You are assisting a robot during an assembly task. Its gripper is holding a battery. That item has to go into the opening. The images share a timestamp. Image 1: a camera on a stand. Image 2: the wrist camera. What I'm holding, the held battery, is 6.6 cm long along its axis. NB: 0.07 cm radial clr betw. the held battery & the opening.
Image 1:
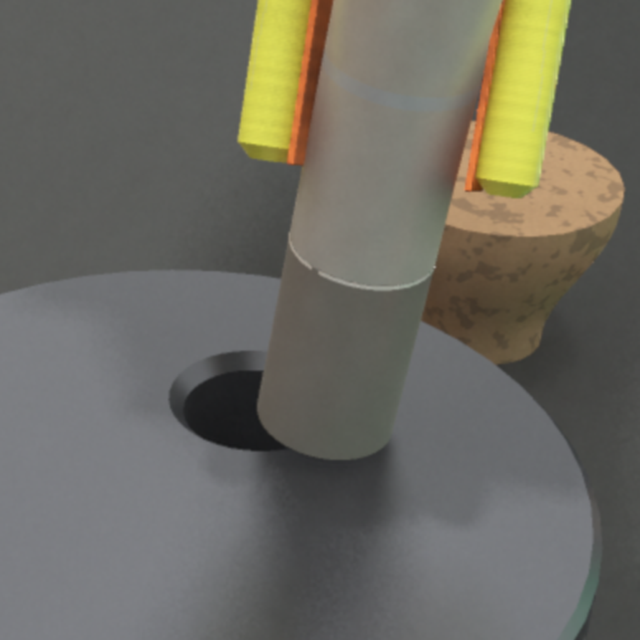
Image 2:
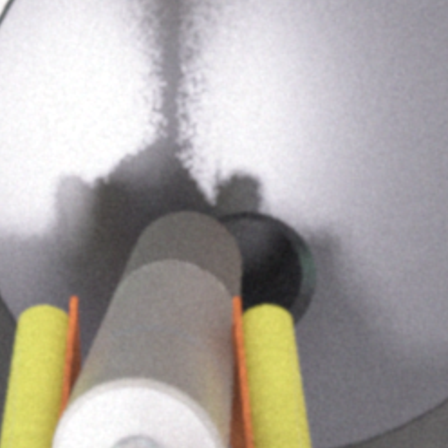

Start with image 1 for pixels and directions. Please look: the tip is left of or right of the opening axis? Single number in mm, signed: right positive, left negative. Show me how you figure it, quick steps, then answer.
Tip at (324, 418), opening at (255, 398)
Gap along the axis ≈ 1.1 mm
Pushed straight in, it lands at (324, 424)
Its miss has a component of 70.0 px right
Scale that way ≈ 7.42 px/mm
Offset = 70.0 / 7.42 = 9.4 mm
Answer: 9.4
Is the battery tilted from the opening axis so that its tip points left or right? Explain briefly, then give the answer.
Tip at (324, 418)
50 mm back along its center line: (400, 74)
If it were straight, that would be at (353, 66)
The difference has a component of 47.6 px right
At about 8.7 px/mm, that's 47.6 / 8.7 = 5.5 mm
Its rear end leans asin(5.5 / 50) = 6° that way, so its tip points left
Answer: Left
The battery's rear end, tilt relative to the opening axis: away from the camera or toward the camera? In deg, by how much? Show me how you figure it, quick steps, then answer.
If it were straight, the battery would be seen about 54° from end-on
It's seen about 54° from end-on
Its rear end leans 54 - 54 = 0°
Answer: 0°
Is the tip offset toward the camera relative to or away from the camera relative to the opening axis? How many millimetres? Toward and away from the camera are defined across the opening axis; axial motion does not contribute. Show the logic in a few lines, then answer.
Image 1: tip at (324, 418), opening at (255, 398)
Image 2: tip at (187, 263), opening at (246, 278)
Let g be the gap along the axis, d the offset away from image 1's camera, and s the offset to the right in image 1
s ≈ 9.4 mm
In image 1 it looks -2.1 mm out along the axis: 0.82 g + 0.57 d - 0.02 s = -2.1
In image 2 it looks -5.0 mm out along the axis: 0.34 g + 0.94 d - 0.07 s = -5.0
Solving: g = 1.2 mm, d = -5.0 mm
Answer: Toward, 5.0 mm
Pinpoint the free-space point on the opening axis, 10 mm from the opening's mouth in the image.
(258, 337)
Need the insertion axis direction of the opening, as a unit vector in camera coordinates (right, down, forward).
[-0.04, 0.82, 0.58]
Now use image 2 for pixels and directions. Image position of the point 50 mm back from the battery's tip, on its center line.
(154, 397)
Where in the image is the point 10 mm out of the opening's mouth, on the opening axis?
(252, 299)
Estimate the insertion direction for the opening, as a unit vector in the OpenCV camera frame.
[0.00, -0.13, 0.99]
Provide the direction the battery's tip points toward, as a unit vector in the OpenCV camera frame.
[0.11, -0.13, 0.99]
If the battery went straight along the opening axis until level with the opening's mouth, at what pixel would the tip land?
(186, 261)
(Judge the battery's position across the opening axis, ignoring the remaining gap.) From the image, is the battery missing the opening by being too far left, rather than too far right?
Yes
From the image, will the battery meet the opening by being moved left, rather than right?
No
